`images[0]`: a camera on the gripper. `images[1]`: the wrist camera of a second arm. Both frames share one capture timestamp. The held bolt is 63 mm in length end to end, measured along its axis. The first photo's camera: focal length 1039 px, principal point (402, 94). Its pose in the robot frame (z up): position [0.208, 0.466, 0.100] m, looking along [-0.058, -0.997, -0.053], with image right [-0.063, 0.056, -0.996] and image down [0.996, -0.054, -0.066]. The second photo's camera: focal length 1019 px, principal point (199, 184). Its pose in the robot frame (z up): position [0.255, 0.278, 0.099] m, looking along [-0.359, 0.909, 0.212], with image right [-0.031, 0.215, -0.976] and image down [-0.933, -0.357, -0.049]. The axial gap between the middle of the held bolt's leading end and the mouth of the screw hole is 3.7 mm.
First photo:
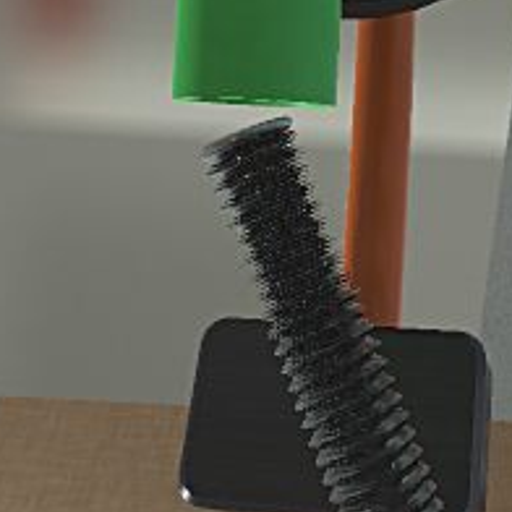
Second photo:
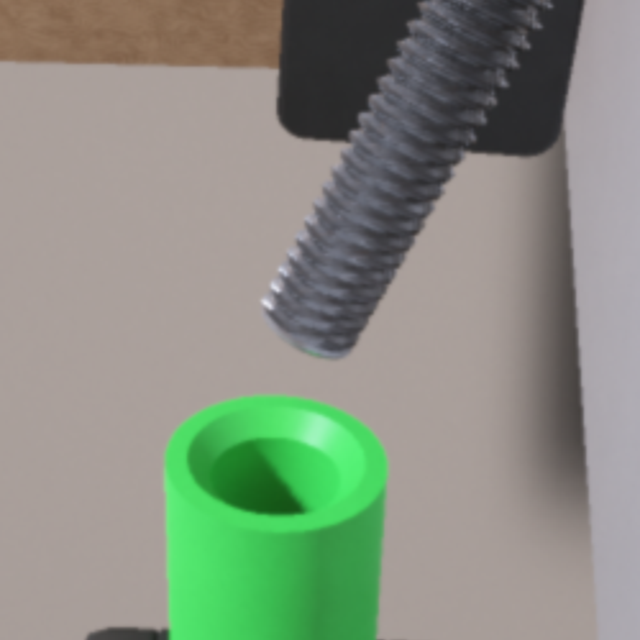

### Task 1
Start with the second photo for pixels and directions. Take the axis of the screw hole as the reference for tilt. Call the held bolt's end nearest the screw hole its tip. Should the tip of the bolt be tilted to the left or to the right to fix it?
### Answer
The tip should be tilted to the right.

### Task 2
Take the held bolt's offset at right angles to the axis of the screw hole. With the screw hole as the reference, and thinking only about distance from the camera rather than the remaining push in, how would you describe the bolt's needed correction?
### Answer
Closer to the camera

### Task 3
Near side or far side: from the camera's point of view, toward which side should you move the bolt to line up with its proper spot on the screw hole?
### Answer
Near side

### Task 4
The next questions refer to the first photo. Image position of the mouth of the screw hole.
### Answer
(254, 102)

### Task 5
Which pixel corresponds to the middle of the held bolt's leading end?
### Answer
(244, 133)

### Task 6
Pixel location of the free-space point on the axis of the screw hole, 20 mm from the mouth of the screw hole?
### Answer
(245, 281)

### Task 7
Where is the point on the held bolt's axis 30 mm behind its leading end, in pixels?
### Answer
(356, 424)

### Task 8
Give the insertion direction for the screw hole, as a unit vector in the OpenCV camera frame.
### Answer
[0.04, -1.00, 0.06]

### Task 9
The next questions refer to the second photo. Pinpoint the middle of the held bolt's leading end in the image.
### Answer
(304, 328)

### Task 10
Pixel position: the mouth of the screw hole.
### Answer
(275, 456)

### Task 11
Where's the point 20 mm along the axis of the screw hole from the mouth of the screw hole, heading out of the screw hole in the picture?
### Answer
(279, 236)

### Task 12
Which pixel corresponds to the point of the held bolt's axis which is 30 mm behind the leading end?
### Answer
(460, 48)

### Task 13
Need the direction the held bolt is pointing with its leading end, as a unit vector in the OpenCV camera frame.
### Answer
[-0.40, 0.84, 0.37]

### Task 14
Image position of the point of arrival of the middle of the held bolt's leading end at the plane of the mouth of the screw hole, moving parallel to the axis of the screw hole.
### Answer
(303, 362)

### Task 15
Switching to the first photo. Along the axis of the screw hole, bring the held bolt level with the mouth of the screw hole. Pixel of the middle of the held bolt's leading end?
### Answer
(246, 95)
